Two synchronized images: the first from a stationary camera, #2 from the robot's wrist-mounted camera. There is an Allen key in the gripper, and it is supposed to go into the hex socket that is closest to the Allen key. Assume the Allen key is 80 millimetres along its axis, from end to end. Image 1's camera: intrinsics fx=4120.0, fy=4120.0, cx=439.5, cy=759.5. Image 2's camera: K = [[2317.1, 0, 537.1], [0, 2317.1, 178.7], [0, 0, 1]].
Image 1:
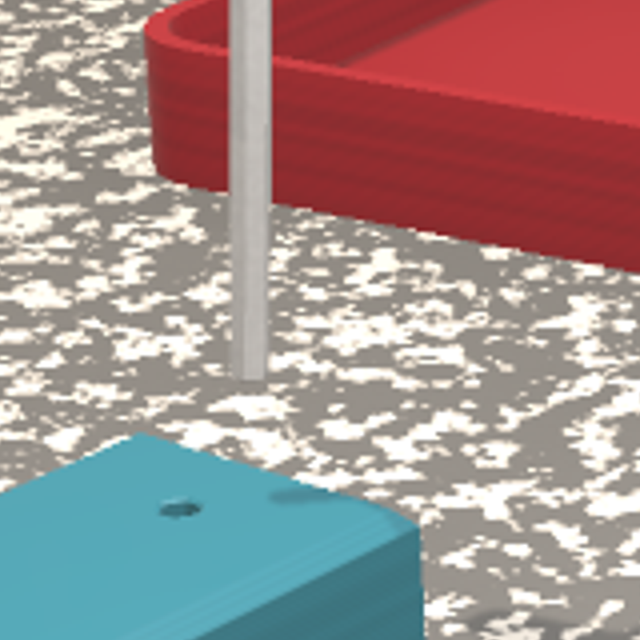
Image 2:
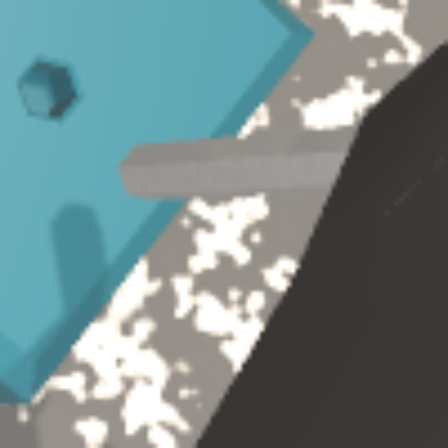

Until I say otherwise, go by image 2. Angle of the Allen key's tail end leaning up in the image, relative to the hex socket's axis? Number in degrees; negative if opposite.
-4
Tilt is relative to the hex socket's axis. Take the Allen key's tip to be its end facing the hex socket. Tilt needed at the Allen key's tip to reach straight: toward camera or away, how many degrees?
Away, 3°
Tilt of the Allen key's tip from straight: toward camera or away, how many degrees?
Toward, 3°
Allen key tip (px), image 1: [249, 376]
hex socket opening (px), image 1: [179, 507]
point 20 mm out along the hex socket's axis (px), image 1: [162, 263]
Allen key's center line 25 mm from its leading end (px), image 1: [251, 56]
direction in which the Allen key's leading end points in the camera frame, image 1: [-0.02, 0.93, 0.38]
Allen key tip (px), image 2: [142, 173]
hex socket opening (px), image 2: [50, 89]
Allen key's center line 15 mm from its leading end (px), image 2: [273, 164]
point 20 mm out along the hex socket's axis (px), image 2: [181, 43]
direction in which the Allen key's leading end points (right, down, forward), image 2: [-0.58, 0.03, 0.81]
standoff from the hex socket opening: 10.0 mm
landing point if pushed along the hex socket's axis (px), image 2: [79, 188]
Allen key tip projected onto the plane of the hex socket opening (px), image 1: [256, 496]
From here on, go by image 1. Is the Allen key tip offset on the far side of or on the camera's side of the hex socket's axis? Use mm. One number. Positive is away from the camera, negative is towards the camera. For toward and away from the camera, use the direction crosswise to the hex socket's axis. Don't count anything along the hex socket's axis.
1.3
